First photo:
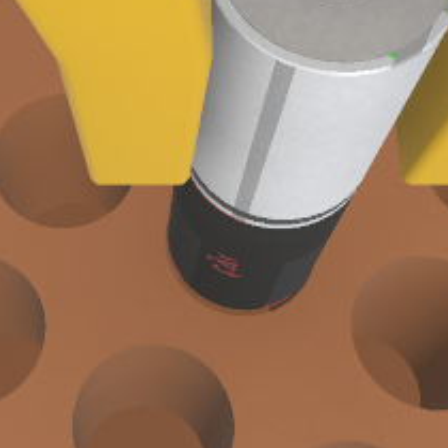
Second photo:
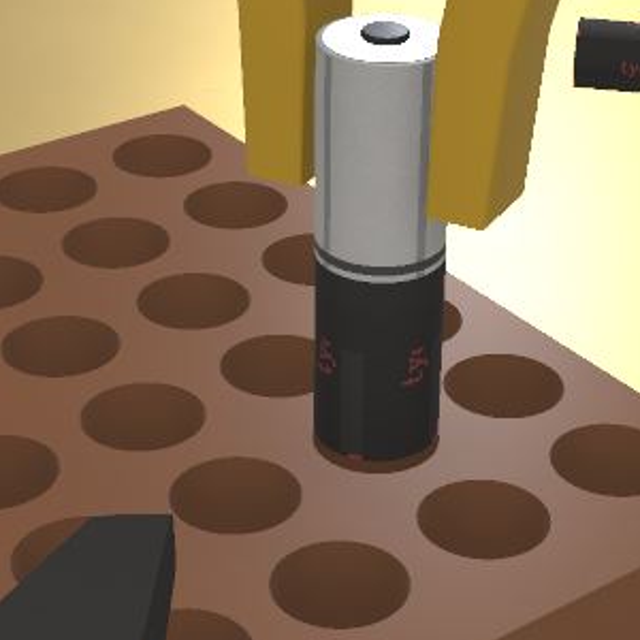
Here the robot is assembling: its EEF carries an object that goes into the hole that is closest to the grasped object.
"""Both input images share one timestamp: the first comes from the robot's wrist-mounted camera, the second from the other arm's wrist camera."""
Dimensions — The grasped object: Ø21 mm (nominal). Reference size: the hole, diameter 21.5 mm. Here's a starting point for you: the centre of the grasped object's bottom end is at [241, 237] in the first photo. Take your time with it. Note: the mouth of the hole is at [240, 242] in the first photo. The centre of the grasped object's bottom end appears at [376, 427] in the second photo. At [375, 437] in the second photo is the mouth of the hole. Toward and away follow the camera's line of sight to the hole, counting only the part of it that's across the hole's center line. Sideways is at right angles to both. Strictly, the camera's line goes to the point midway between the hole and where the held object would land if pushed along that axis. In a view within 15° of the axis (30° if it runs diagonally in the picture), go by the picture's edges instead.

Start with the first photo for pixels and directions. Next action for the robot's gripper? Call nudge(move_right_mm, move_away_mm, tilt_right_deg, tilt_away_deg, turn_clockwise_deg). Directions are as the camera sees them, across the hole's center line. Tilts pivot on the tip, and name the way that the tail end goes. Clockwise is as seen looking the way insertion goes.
nudge(0.0, 0.0, 0, 0, 0)
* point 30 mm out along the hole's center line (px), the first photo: [267, 160]
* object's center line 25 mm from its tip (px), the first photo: [264, 170]
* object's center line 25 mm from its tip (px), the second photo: [379, 298]
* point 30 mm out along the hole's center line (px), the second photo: [379, 282]
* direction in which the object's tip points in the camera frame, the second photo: [-0.03, 0.85, 0.53]
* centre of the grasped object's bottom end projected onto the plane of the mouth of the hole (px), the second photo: [375, 437]
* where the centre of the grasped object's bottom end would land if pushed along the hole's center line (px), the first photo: [240, 242]
